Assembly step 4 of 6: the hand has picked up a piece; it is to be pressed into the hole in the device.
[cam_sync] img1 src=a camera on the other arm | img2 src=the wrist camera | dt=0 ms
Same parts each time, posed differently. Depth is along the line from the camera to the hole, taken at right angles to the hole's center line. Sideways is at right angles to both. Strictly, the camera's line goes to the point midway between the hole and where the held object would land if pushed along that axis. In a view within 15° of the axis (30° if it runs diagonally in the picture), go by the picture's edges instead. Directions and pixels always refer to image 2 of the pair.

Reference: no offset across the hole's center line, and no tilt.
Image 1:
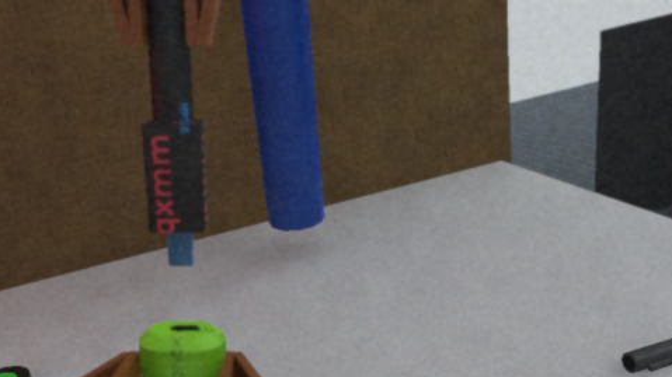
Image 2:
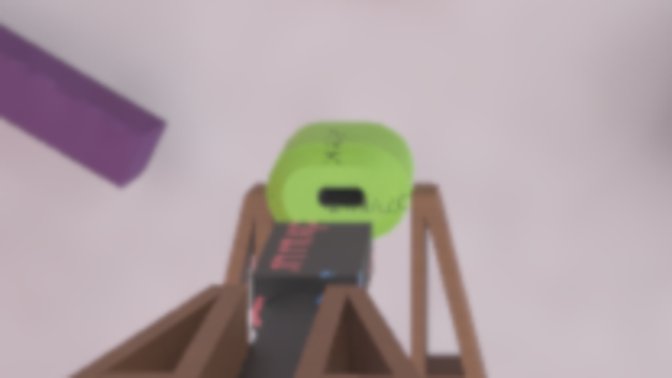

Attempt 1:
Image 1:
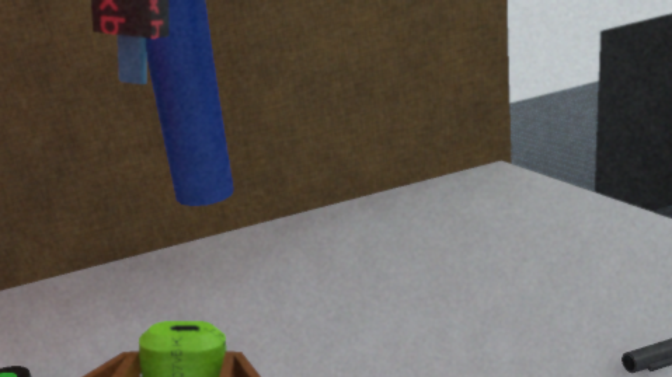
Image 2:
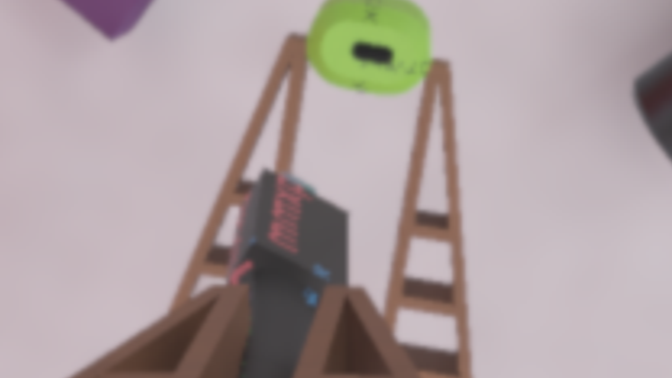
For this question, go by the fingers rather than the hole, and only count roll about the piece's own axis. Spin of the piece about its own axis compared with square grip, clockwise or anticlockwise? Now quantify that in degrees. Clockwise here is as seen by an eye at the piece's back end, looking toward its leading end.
clockwise, 32°

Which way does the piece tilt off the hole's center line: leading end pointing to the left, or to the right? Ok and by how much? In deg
left, 3°

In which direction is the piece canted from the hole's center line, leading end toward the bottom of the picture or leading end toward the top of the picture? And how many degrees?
up, 6°

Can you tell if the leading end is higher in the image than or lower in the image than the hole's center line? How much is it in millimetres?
lower, 6.1 mm

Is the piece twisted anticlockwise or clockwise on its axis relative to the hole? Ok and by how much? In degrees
clockwise, 21°
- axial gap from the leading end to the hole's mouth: 49.2 mm

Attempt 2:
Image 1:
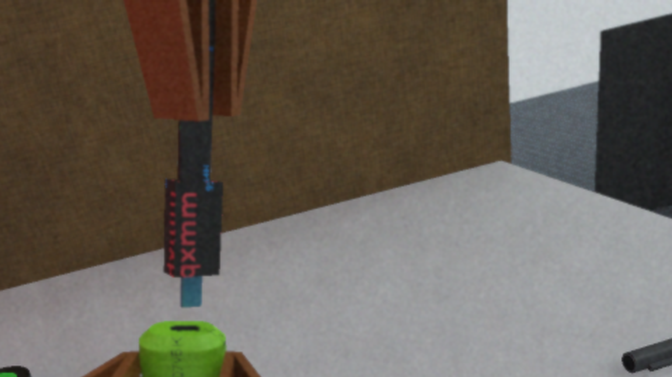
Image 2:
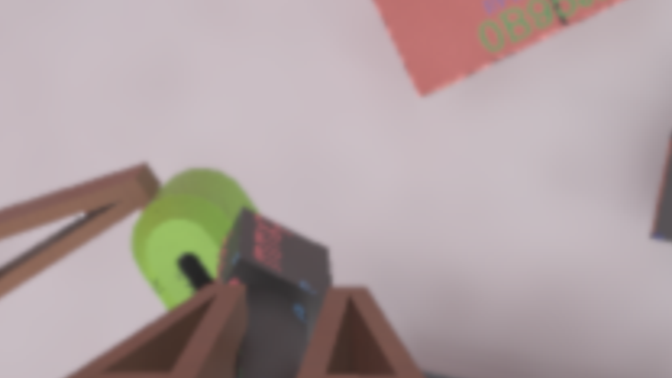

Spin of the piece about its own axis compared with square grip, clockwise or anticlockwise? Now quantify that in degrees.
clockwise, 29°

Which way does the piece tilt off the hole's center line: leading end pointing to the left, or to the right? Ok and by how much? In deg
left, 6°

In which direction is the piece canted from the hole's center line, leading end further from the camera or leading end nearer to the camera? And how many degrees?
further, 4°

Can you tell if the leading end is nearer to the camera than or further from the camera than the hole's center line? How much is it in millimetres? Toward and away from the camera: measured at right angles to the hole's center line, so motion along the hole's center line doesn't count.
nearer, 9.8 mm

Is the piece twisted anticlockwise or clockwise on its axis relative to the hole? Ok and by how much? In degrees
anticlockwise, 29°
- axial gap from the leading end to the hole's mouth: 0.7 mm

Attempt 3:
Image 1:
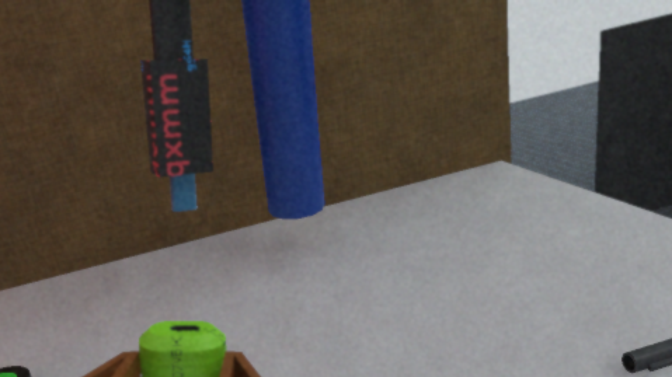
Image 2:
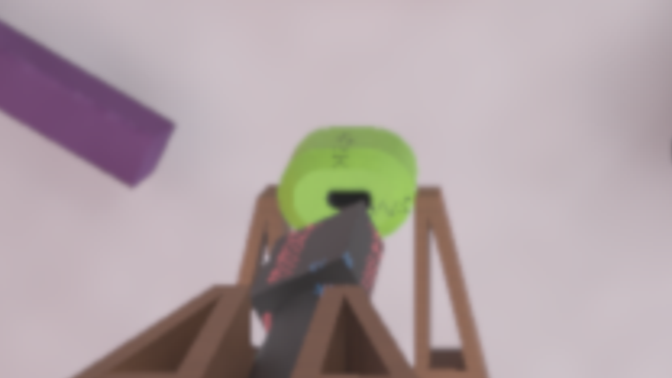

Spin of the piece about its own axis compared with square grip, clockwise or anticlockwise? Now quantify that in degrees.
anticlockwise, 25°

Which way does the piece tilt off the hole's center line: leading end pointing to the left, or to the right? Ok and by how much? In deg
right, 1°

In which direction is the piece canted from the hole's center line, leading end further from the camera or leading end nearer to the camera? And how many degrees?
nearer, 1°

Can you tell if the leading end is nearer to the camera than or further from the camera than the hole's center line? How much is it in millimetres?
nearer, 3.8 mm

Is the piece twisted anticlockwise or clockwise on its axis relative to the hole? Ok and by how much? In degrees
anticlockwise, 25°
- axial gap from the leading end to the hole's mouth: 24.5 mm

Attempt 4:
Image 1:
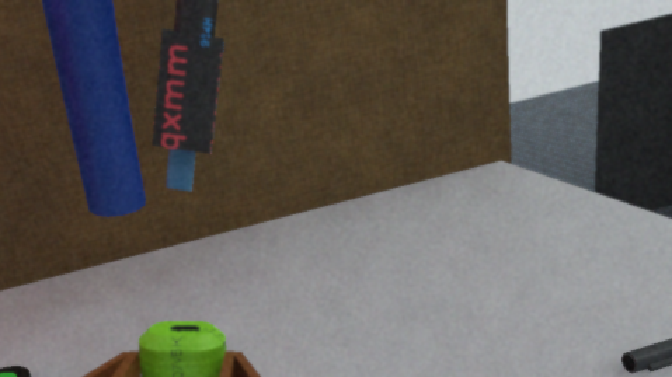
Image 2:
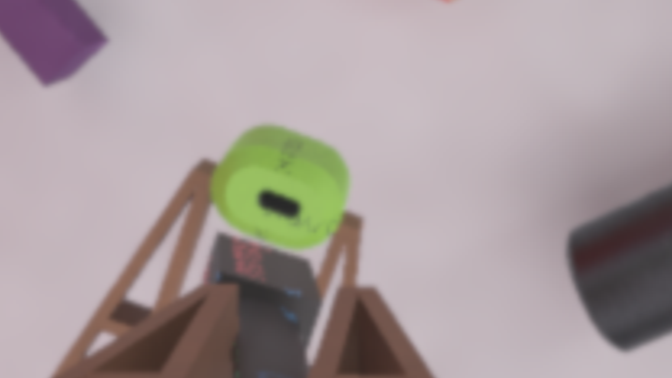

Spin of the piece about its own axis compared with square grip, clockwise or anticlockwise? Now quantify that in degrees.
clockwise, 19°

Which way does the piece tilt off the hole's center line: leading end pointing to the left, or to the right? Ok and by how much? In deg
left, 7°

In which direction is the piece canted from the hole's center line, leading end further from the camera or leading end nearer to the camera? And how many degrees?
further, 9°

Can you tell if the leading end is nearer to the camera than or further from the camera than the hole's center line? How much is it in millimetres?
nearer, 1.8 mm

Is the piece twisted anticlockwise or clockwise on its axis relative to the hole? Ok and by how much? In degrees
anticlockwise, 1°
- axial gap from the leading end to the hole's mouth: 29.1 mm
